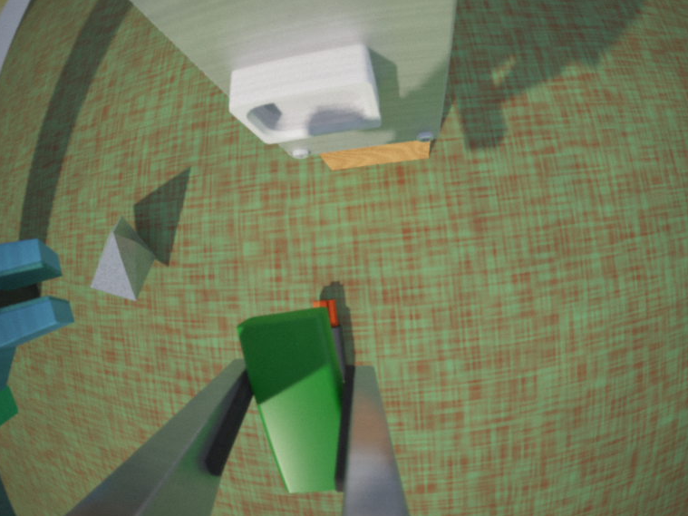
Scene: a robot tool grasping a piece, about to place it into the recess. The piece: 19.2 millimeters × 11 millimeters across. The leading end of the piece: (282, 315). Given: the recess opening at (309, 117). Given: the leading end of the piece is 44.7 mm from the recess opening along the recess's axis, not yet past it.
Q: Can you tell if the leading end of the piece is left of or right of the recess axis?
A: Left

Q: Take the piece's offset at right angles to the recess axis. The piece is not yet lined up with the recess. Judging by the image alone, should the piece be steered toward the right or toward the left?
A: Toward the right

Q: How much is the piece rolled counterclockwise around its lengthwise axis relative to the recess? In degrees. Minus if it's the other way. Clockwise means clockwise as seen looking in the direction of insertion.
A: -7

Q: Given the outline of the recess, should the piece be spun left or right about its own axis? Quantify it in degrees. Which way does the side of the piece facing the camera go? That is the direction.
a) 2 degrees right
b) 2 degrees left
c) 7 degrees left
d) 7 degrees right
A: c

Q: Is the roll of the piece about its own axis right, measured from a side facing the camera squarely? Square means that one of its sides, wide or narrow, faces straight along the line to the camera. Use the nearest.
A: No

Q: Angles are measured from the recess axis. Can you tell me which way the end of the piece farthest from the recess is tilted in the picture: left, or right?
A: Right

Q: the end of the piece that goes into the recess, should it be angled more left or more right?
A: right

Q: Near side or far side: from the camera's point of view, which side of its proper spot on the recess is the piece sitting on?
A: Far side

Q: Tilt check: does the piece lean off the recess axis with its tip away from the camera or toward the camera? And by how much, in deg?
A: Toward, 4 degrees

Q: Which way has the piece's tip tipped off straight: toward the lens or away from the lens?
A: Toward the lens, by 4°.

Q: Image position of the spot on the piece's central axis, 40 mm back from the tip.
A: (322, 467)

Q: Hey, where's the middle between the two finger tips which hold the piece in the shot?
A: (303, 369)

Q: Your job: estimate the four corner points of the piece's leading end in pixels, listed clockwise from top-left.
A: (235, 325), (250, 317), (325, 305), (319, 313)

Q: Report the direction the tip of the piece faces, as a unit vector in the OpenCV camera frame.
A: [-0.19, -0.97, 0.11]

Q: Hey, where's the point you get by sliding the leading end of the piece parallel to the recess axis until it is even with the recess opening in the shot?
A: (273, 124)

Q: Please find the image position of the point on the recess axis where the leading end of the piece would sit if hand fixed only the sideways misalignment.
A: (322, 314)

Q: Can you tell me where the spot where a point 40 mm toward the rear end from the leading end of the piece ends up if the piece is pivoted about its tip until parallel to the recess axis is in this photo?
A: (304, 475)
